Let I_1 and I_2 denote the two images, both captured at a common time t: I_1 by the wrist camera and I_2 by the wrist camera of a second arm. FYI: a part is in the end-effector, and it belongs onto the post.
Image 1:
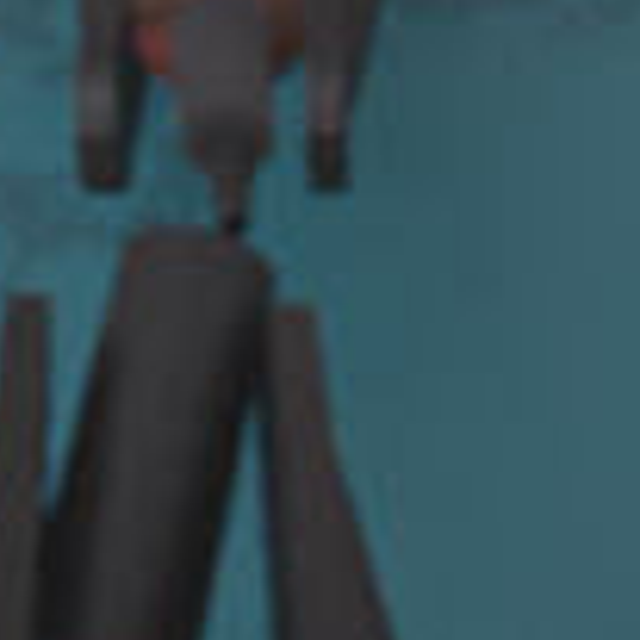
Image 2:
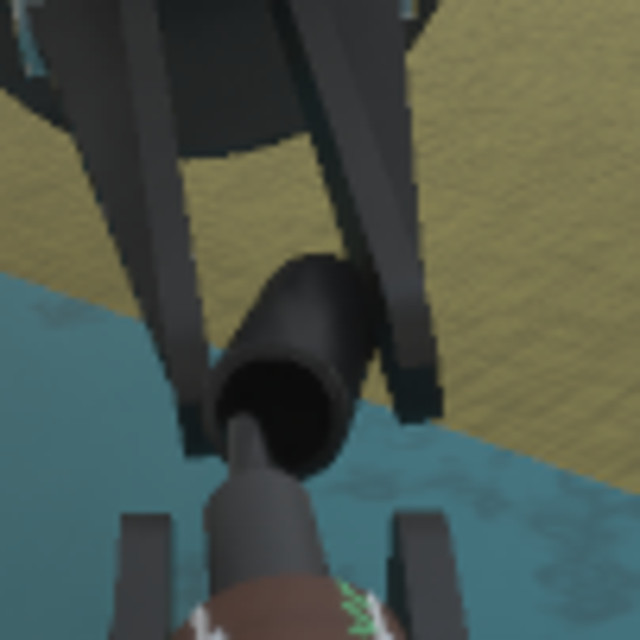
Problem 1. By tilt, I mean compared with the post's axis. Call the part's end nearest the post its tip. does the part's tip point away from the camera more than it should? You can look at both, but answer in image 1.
no
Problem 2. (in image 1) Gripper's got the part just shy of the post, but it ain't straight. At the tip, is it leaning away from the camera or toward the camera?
Toward
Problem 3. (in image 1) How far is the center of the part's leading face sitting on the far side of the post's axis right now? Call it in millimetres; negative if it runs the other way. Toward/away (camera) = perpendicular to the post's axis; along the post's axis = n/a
1
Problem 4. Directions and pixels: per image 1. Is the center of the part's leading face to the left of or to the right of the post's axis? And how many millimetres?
left, 3 mm
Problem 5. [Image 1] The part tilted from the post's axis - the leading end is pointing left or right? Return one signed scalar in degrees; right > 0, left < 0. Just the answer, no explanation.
14
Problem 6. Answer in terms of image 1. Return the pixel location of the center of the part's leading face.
(199, 264)
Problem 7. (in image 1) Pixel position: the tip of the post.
(233, 228)
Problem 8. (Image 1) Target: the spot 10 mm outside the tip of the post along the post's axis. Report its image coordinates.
(240, 327)
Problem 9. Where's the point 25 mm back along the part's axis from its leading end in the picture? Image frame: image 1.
(117, 607)
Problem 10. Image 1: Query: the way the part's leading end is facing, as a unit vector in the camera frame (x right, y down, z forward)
[0.25, -0.75, 0.62]
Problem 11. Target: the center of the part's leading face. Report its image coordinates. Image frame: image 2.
(274, 413)
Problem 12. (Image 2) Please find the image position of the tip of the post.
(243, 429)
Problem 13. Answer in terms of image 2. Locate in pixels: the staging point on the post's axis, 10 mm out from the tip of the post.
(230, 355)
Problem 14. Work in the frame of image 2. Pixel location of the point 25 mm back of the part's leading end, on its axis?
(314, 327)
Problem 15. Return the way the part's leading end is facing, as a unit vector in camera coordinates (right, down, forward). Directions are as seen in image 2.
[-0.18, 0.15, -0.97]
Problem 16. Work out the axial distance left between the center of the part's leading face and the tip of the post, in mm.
3 mm
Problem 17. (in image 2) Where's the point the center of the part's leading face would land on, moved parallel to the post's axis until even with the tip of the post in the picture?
(278, 435)
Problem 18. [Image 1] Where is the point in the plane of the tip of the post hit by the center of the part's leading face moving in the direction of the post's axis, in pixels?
(198, 238)
